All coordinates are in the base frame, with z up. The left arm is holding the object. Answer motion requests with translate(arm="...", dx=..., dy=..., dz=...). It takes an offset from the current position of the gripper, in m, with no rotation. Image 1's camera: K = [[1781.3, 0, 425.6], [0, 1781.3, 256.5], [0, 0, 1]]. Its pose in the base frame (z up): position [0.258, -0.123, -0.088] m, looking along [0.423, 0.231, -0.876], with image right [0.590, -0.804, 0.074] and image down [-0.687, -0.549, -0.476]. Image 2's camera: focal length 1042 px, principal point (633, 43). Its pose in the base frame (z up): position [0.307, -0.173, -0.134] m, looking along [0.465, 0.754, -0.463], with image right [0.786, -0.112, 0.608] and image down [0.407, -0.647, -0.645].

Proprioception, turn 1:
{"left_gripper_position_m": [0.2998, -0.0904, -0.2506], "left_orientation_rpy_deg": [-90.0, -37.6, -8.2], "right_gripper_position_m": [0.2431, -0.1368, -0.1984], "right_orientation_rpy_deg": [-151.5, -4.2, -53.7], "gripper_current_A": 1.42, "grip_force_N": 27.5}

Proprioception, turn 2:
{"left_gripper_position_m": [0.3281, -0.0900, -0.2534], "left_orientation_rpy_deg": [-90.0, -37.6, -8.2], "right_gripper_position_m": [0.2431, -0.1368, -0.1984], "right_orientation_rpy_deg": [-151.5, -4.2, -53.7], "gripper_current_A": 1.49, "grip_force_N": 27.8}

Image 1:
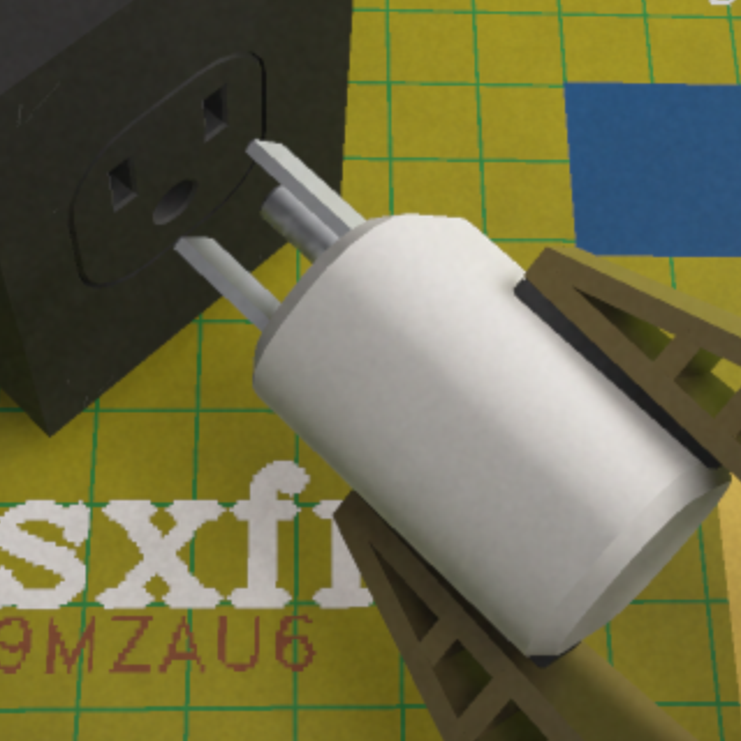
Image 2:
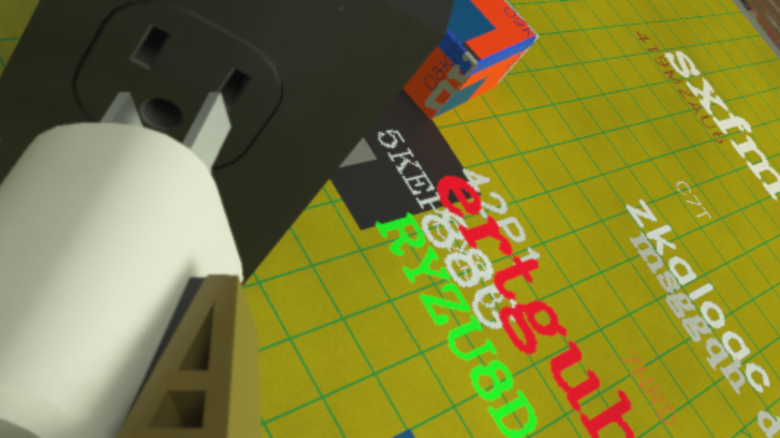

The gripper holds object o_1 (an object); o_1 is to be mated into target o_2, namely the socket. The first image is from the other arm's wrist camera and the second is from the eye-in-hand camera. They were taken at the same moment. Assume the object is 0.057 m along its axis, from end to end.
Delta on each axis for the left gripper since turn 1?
[0.0283, 0.0004, -0.0028]
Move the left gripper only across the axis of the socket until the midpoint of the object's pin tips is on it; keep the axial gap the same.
translate(arm="left", dx=-0.0040, dy=0.0006, dz=0.0000)
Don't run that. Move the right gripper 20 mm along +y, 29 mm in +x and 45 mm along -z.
translate(arm="right", dx=0.0290, dy=0.0200, dz=-0.0450)
